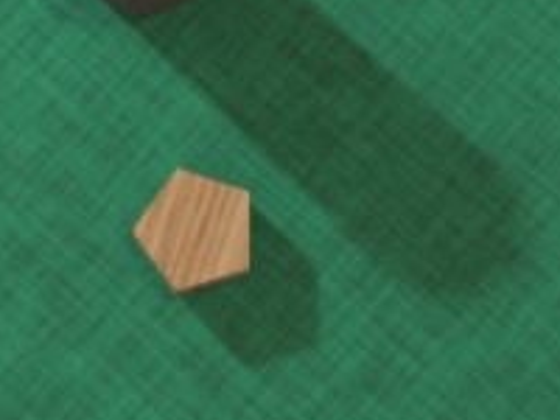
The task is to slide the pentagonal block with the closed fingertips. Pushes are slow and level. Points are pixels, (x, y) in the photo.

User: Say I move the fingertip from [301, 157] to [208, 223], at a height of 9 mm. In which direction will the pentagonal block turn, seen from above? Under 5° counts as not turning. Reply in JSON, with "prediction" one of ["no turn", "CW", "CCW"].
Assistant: {"prediction": "no turn"}

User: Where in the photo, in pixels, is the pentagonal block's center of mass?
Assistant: [197, 232]

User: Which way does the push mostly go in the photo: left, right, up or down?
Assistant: left
